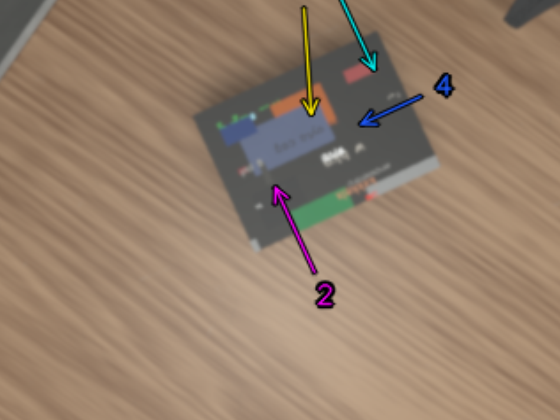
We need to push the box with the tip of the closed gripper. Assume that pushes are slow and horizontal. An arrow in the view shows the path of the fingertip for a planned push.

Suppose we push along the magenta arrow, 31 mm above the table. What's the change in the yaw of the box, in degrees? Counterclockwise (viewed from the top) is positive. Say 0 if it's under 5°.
-24
